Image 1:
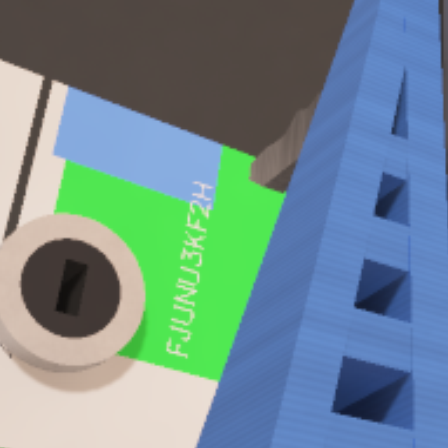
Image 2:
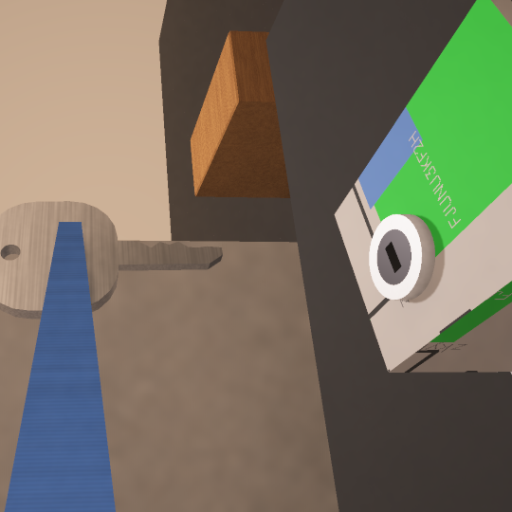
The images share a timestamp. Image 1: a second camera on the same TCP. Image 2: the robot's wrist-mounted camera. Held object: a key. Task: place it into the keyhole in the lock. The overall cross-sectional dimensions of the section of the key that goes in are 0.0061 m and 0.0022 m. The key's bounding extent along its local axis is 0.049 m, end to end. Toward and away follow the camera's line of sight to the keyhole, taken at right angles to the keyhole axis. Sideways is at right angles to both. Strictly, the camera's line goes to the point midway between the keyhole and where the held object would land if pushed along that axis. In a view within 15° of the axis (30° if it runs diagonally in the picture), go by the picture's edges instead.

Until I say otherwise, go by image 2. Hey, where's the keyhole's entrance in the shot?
(393, 257)
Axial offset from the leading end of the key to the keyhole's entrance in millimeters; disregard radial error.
38 mm
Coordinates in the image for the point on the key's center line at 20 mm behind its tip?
(124, 255)
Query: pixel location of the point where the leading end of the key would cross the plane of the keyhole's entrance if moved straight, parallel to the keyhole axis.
(400, 255)
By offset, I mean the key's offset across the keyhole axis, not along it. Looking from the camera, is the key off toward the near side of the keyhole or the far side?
Near side
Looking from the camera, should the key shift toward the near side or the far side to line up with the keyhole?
Far side
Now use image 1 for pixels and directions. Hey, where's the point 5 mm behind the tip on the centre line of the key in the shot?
(285, 154)
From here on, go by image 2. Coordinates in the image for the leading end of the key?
(221, 254)
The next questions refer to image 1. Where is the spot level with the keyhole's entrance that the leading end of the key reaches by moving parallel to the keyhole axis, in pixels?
(87, 301)
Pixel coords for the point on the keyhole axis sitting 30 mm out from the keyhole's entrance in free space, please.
(200, 190)
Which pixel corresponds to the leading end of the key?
(260, 174)
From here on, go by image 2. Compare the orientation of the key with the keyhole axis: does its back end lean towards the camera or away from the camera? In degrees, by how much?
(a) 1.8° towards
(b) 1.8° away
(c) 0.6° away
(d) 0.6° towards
b
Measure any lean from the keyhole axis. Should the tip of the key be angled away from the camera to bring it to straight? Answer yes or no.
yes
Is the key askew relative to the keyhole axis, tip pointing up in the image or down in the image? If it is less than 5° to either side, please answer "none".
none
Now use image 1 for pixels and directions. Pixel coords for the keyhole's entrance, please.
(71, 287)
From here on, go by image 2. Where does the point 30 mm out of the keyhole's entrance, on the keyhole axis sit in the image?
(256, 256)
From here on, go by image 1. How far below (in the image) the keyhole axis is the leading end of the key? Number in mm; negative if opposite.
2
